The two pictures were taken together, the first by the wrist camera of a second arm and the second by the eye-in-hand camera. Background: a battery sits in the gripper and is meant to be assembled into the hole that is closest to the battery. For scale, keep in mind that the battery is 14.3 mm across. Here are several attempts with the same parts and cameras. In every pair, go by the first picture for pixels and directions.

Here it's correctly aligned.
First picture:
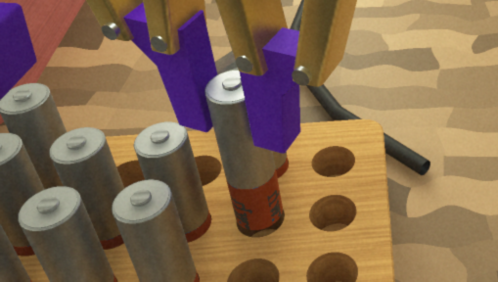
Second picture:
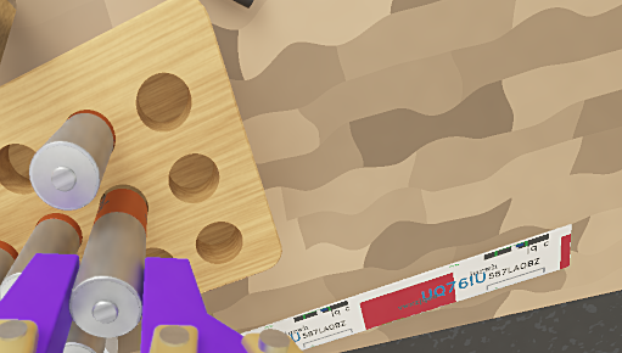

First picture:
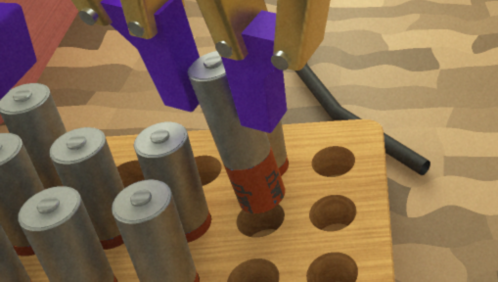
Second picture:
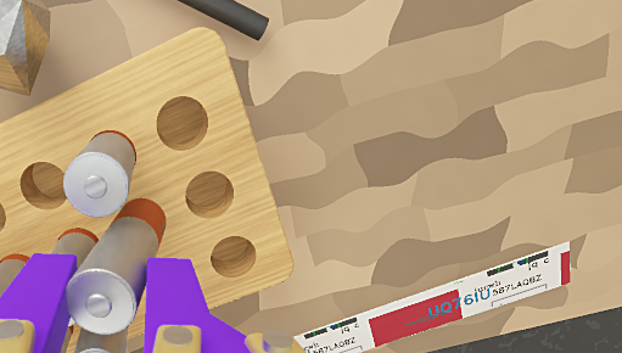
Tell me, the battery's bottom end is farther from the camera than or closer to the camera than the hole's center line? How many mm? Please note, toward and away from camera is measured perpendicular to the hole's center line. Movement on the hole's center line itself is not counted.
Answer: farther, 2.1 mm
